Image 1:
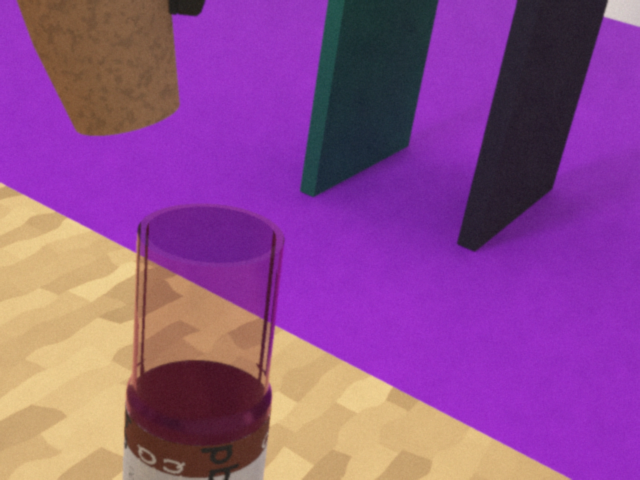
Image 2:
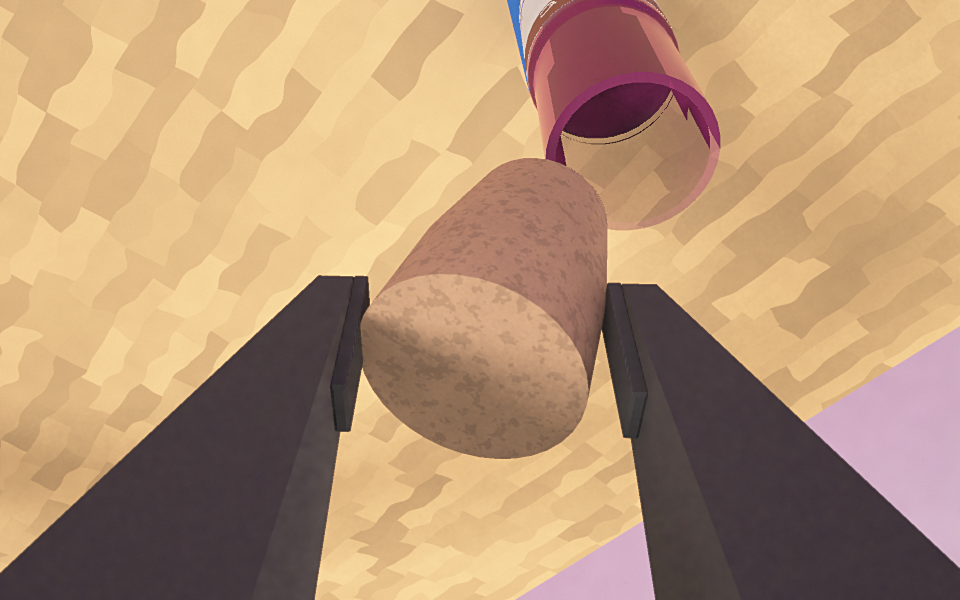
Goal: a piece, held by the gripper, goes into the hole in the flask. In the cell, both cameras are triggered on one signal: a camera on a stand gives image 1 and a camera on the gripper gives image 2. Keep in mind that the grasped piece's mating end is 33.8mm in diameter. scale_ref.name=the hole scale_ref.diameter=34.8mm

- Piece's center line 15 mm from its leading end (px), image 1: [111, 57]
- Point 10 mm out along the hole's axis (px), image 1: [214, 198]
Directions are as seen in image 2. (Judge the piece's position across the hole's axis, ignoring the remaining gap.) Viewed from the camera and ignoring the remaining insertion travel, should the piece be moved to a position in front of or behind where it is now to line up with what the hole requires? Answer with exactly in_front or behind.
behind
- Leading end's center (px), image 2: [538, 221]
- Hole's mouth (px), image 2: [632, 156]
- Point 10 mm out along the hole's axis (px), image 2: [639, 177]
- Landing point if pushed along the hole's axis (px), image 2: [530, 150]
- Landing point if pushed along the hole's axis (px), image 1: [124, 225]
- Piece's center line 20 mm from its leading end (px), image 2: [512, 279]
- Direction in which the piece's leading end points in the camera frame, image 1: [0.17, 0.88, 0.45]
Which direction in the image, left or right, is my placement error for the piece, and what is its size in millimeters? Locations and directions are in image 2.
Left, 21.8 mm
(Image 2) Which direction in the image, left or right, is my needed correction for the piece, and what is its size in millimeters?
Right, 21.8 mm
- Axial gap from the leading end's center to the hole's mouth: 30.6 mm
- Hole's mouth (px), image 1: [211, 233]
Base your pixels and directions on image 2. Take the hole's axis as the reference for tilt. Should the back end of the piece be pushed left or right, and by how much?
Right, 16°
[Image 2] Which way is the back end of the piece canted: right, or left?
It's canted left.
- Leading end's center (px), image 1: [127, 115]
